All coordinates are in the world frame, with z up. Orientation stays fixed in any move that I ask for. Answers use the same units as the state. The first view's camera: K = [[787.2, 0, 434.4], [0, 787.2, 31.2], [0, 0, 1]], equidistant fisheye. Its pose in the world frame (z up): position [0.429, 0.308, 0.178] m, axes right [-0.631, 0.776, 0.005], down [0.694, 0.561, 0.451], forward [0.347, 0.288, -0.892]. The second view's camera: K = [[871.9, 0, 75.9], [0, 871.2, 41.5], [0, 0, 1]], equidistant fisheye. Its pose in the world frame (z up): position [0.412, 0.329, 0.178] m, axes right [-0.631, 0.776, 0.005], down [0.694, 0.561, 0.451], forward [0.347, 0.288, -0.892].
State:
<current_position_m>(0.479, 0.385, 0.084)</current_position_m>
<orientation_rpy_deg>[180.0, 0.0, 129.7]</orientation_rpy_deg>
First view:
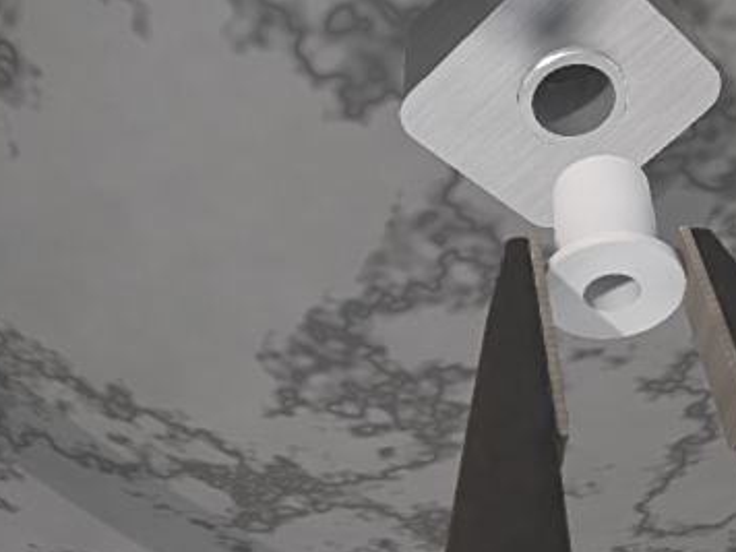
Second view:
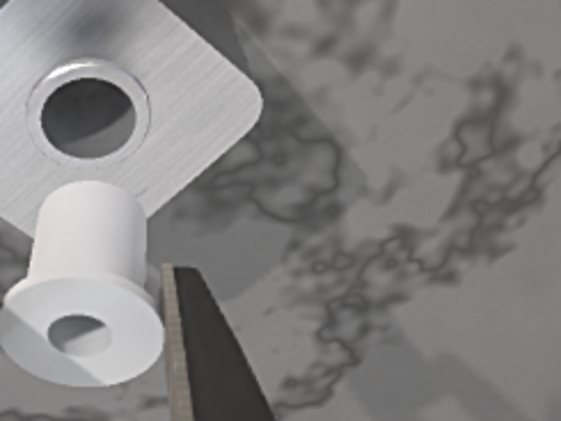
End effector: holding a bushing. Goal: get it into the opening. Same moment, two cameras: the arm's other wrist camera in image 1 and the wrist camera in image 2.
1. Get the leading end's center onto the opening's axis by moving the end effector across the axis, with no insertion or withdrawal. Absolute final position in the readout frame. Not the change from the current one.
(0.479, 0.385, 0.084)

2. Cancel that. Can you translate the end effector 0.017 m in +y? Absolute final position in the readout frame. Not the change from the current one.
(0.479, 0.402, 0.084)
